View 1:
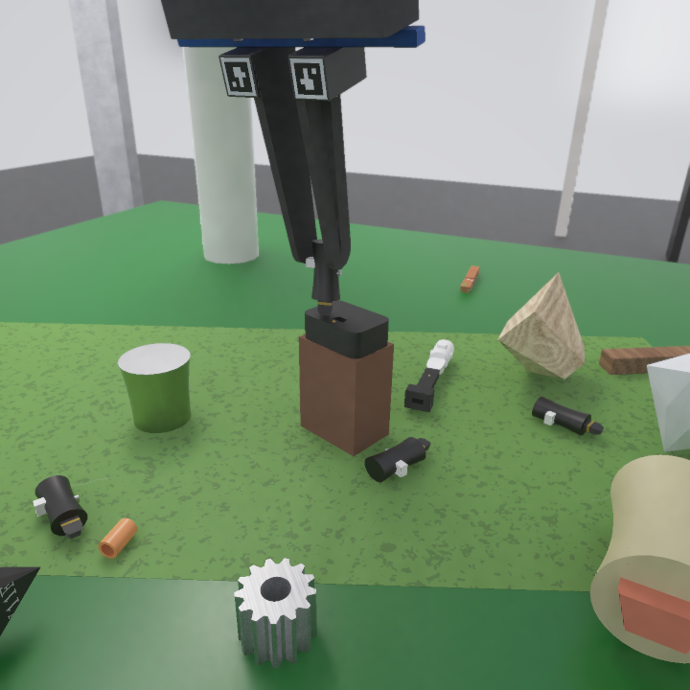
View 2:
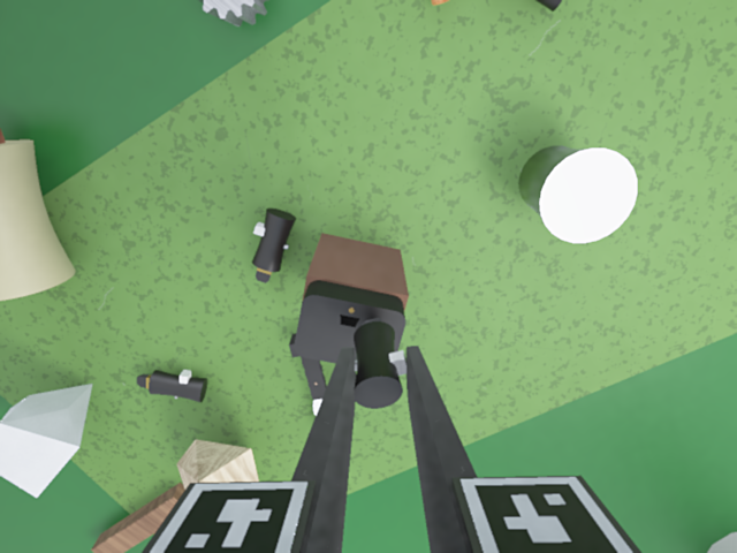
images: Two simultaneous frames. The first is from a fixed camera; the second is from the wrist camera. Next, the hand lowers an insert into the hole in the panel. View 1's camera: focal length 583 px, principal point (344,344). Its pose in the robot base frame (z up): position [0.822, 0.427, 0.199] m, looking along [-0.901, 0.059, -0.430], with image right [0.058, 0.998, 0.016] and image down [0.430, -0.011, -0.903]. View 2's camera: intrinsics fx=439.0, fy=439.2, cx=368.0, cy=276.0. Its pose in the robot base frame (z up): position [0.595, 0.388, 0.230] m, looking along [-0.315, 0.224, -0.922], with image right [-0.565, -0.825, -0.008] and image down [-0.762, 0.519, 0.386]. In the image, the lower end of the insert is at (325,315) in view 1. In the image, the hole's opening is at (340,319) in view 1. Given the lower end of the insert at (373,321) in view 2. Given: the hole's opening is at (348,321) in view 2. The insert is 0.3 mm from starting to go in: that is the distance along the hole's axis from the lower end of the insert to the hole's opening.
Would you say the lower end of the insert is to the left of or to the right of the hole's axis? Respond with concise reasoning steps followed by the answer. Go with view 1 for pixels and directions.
Tip at (325,315), hole at (340,319)
Gap along the axis ≈ 0.3 mm
Pushed straight in, it lands at (325,315)
Its miss has a component of 15.0 px to the left
Scale that way ≈ 1.83 px/mm
Offset = 15.0 / 1.83 = 8.2 mm
Answer: Left
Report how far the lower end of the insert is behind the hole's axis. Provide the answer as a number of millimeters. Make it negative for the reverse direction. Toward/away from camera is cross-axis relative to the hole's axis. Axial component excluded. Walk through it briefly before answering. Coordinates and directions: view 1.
View 1: tip at (325,315), hole at (340,319)
View 2: tip at (373,321), hole at (348,321)
Let g be the gap along the axis, d the offset away from view 1's camera, and s the offset to the right in view 1
s ≈ -8.2 mm
In view 1 it looks 2.2 mm out along the axis: 0.92 g + 0.39 d + 0.01 s = 2.2
In view 2 it looks 9.6 mm across the axis (right is positive): 0.62 d - 0.79 s = 9.6
Solving: g = 0.3 mm, d = 5.0 mm
Answer: 5.0
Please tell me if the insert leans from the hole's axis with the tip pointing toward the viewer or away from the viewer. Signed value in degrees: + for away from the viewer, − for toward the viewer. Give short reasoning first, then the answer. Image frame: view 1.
Tip at (325,315)
20 mm back along its center line: (326,279)
If it were straight, that would be at (325,280)
The difference has a component of 1.2 px away from the viewer
At about 0.61 px/mm, that's 1.2 / 0.61 = 2.0 mm
Its rear end leans asin(2.0 / 20) = 6° that way, so its tip points toward the viewer
Answer: -6
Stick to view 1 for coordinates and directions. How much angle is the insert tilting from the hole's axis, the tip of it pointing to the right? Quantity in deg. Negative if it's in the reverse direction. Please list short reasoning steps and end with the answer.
Tip at (325,315)
20 mm back along its center line: (326,279)
If it were straight, that would be at (325,280)
The difference has a component of 0.6 px to the right
At about 1.86 px/mm, that's 0.6 / 1.86 = 0.3 mm
Its rear end leans asin(0.3 / 20) = 1° that way, so its tip points to the left
Answer: -1
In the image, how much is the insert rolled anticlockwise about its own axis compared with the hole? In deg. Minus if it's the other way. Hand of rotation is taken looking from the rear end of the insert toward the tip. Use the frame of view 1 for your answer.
29
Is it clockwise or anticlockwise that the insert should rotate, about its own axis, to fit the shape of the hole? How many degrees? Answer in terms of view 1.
29° clockwise
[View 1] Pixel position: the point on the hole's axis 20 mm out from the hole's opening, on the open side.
(340,284)
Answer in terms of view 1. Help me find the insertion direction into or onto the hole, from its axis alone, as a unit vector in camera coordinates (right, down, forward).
[-0.02, 0.90, 0.43]
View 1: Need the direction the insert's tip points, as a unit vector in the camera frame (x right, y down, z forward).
[-0.03, 0.94, 0.34]
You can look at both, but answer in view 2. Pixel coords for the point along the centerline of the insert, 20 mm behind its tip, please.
(375,352)
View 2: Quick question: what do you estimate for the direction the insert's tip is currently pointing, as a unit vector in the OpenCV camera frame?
[-0.03, -0.47, 0.88]
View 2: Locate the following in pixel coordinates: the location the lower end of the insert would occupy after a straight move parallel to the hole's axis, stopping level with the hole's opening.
(373,321)
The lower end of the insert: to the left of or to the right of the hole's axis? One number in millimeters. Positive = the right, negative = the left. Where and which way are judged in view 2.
9.7
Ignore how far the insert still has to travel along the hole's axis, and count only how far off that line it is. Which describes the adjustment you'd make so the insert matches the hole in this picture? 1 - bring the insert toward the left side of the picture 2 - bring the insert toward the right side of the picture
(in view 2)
1
